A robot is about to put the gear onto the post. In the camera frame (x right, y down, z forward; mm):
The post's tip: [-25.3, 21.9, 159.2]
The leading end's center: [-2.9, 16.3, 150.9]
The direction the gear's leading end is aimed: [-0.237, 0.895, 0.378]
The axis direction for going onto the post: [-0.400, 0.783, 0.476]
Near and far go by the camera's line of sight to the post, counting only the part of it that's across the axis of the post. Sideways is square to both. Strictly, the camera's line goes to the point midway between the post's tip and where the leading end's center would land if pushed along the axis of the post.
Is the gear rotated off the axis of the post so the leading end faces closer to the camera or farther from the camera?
closer
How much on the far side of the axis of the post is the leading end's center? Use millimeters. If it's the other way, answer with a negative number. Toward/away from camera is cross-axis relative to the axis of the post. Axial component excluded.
-0.7
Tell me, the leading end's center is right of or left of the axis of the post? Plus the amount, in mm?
17.4 mm right
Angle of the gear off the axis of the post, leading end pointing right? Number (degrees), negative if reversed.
11.2
